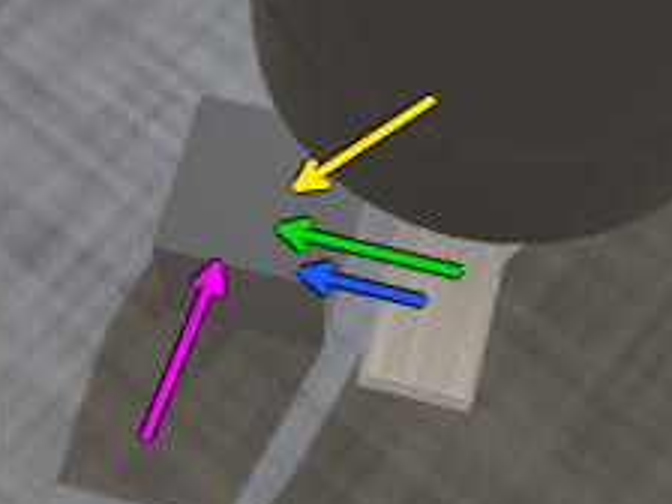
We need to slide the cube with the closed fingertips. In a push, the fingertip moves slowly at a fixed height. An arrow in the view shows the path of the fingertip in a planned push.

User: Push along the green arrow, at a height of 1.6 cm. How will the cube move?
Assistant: It slides along with almost no turn.
